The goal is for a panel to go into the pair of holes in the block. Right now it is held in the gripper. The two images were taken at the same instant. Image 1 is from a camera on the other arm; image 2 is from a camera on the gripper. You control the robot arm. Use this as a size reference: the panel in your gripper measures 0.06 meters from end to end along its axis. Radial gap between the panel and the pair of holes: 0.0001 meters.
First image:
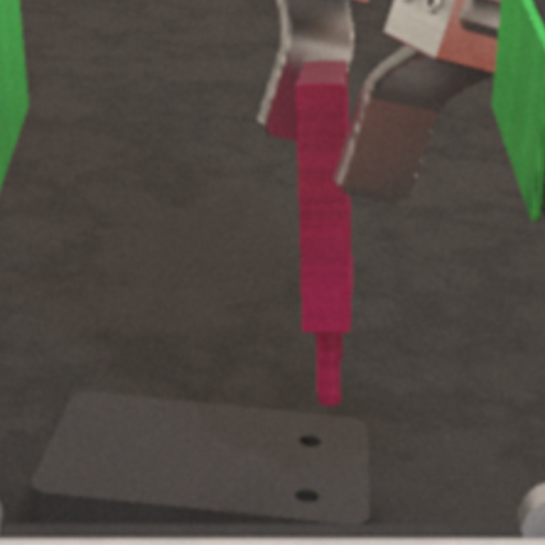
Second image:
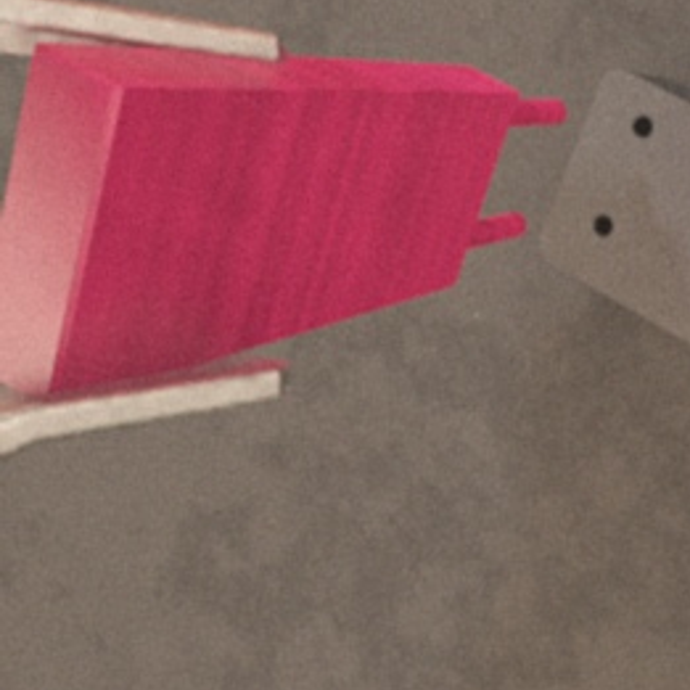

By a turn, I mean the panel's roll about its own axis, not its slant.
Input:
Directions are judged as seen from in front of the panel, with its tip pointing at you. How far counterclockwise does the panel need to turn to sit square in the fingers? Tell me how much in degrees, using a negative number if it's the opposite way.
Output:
-27
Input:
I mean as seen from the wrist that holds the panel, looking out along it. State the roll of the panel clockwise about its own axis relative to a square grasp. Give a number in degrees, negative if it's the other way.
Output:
27
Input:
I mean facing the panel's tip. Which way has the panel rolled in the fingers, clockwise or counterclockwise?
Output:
counterclockwise
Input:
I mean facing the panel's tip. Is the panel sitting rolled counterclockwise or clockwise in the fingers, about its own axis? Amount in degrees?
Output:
counterclockwise, 27°
